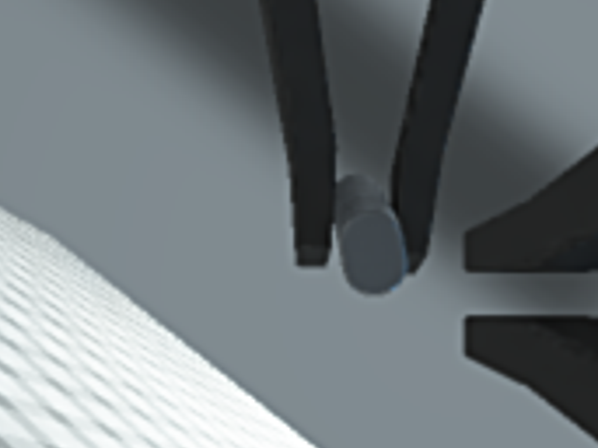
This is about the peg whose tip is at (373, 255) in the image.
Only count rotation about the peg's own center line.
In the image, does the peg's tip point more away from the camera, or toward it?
Toward

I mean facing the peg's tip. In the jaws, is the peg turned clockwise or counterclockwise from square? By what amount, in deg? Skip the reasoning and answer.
Counterclockwise, 15°
